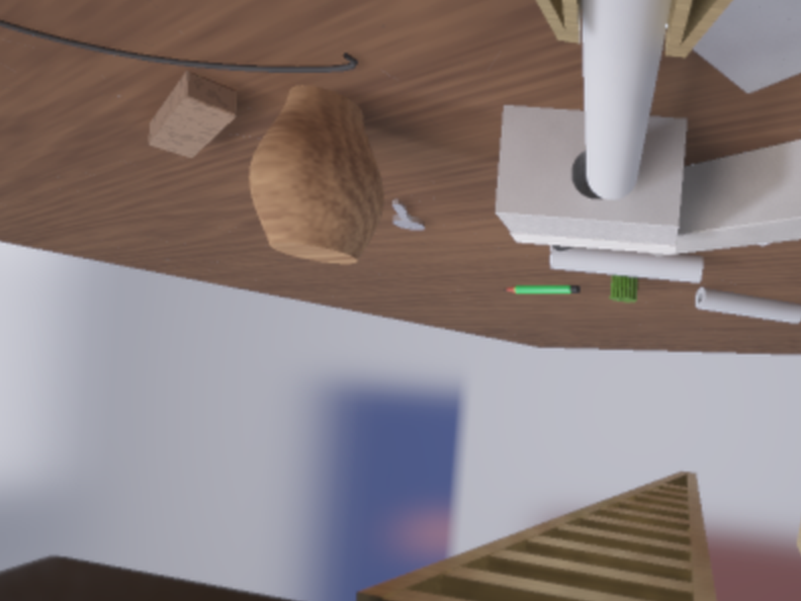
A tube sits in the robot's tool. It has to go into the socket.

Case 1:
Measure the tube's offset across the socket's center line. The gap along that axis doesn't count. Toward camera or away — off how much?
2 mm toward the camera.
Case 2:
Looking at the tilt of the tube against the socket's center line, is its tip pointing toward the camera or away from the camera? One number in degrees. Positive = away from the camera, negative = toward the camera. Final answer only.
1
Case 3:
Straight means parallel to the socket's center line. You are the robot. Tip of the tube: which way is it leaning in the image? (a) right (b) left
b
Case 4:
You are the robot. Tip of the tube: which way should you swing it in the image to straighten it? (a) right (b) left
a
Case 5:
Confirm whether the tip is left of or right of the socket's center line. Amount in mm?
Right, 6 mm
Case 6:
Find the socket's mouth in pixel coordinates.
(596, 173)
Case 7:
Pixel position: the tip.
(612, 174)
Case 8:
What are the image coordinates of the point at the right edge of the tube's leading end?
(636, 170)
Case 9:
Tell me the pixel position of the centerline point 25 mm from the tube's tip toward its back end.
(614, 143)
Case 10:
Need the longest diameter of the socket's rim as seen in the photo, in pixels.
52 px
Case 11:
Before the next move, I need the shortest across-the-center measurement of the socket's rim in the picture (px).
51 px
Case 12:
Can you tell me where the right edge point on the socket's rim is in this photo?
(622, 168)
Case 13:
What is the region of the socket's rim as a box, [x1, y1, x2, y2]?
[571, 147, 622, 199]
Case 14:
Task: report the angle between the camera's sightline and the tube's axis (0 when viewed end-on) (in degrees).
22 degrees
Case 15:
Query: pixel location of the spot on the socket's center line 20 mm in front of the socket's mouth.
(591, 149)
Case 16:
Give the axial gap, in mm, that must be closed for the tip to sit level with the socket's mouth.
1 mm
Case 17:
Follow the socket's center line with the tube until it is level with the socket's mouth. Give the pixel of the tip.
(612, 175)
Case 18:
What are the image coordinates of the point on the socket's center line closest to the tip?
(596, 172)
